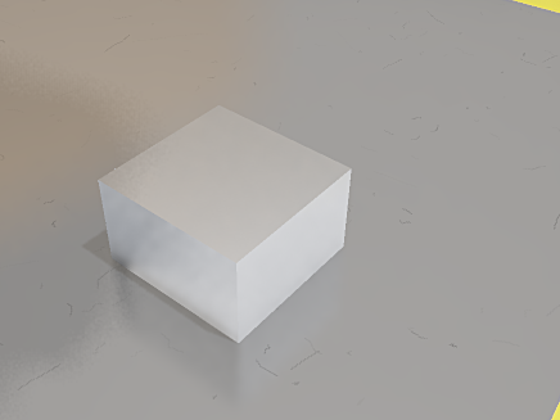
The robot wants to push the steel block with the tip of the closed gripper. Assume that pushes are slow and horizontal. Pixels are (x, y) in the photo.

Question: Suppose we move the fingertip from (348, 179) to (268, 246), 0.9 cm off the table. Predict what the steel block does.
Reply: It slides, and turns clockwise by about 40° (seen from above).
